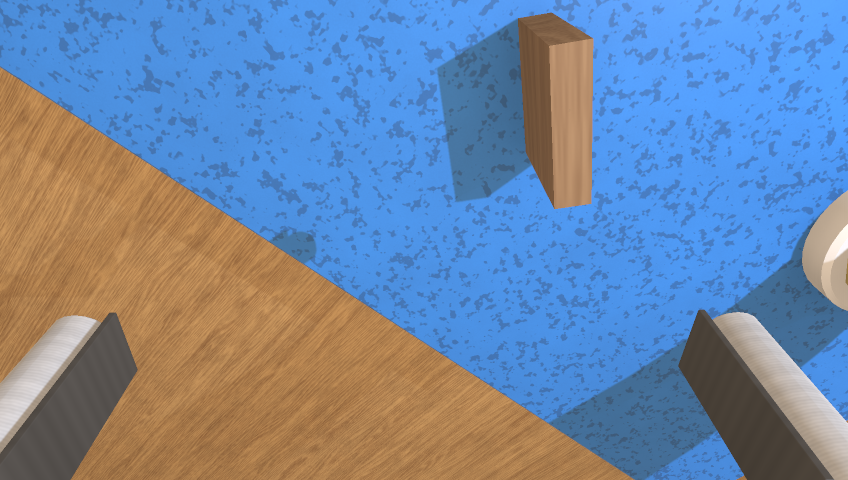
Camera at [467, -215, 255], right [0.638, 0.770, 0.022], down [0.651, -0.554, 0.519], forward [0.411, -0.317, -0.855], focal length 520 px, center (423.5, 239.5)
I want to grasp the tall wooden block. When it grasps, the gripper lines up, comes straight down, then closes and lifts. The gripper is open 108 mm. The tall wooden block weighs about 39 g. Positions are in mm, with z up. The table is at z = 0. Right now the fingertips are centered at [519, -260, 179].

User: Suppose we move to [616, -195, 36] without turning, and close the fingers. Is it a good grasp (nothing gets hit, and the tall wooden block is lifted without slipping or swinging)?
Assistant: No
